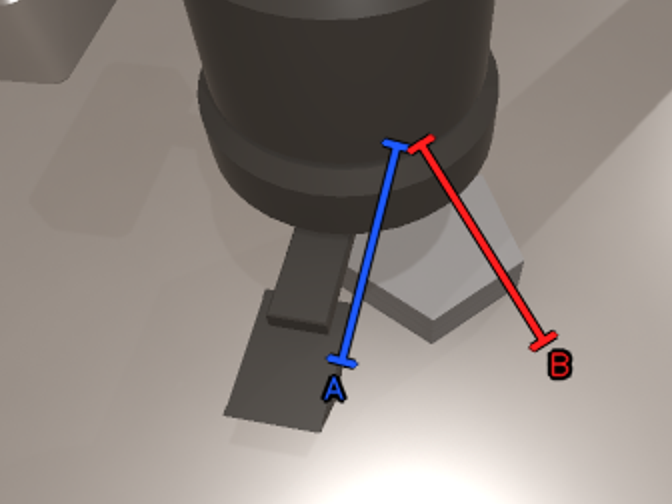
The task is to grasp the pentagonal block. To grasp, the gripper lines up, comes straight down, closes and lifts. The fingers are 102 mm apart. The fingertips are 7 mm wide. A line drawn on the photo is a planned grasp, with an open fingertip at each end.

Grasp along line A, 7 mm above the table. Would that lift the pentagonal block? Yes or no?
Yes
